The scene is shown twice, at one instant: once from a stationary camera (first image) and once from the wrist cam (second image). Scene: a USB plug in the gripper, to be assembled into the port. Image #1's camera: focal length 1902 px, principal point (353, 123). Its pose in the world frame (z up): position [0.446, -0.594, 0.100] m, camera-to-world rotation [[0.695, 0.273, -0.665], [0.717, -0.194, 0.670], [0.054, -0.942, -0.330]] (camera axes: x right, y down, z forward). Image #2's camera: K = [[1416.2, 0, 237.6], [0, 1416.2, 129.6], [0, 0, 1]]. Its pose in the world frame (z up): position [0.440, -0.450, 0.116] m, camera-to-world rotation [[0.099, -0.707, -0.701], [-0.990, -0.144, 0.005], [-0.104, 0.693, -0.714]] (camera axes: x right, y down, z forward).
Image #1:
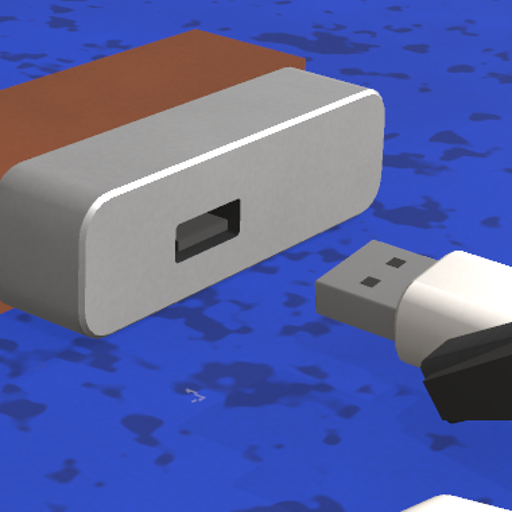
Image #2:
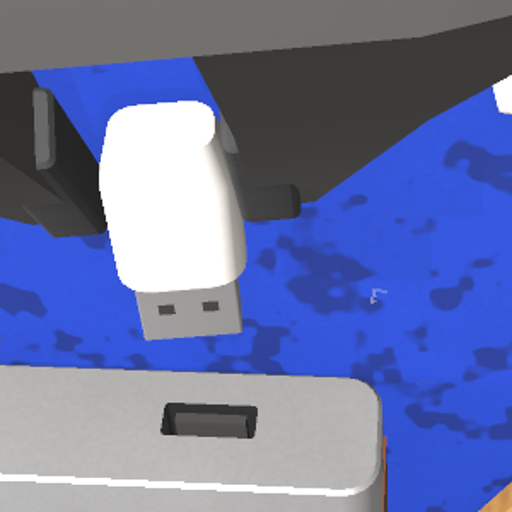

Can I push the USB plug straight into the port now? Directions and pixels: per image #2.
Not yet. Roll the USB plug 8 degrees clockwise, as seen from its back end. Then guide it straight in.
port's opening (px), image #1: (208, 230)
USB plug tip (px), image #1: (343, 275)
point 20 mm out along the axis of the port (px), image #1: (338, 274)
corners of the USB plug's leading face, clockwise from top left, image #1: (313, 280), (372, 238), (373, 270), (314, 313)
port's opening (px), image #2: (209, 420)
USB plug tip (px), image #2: (193, 323)
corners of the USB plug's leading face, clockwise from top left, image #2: (145, 313), (241, 305), (242, 334), (144, 341)
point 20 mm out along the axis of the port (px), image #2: (193, 326)
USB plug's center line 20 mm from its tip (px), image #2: (174, 212)
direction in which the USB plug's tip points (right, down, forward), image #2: [0.09, 0.73, 0.68]
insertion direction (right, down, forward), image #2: [0.08, 0.72, 0.69]
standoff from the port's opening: 20.9 mm
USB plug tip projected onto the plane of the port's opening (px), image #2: (210, 421)
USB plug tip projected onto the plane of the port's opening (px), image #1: (207, 229)
